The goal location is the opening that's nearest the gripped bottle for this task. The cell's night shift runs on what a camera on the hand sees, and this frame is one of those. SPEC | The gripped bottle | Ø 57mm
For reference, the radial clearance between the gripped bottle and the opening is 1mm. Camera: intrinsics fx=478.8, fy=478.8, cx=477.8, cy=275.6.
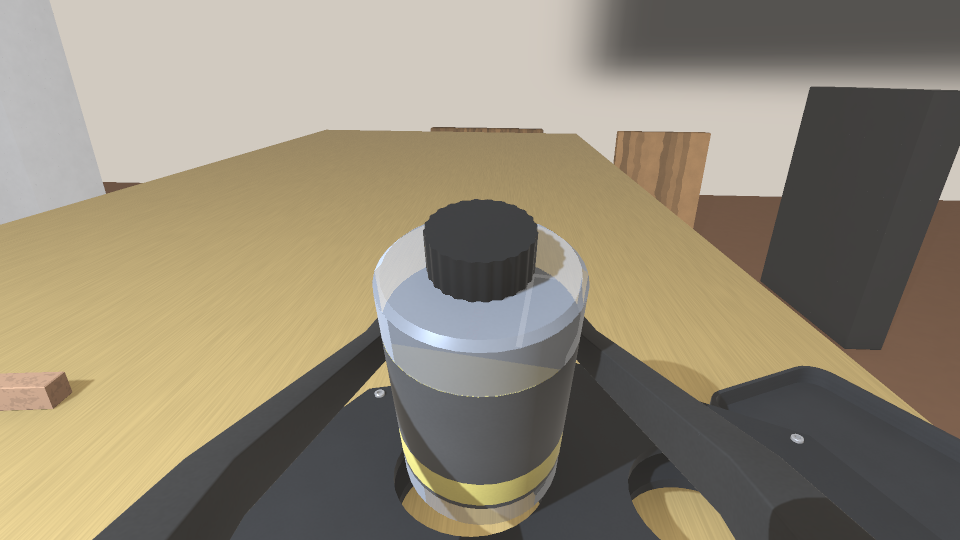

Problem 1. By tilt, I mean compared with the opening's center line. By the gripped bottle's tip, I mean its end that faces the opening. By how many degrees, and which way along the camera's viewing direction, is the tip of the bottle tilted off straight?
16.5° away from the camera
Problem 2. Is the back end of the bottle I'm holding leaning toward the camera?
Yes.
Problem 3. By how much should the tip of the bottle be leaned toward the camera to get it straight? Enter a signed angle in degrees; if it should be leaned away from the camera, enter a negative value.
16.5°
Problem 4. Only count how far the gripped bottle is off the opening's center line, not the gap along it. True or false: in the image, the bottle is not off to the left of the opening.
True
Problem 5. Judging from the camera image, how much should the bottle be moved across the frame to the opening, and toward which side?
4.0 mm toward the left
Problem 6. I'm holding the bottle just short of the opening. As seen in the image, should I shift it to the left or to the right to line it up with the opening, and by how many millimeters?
To the left, 4.0 mm
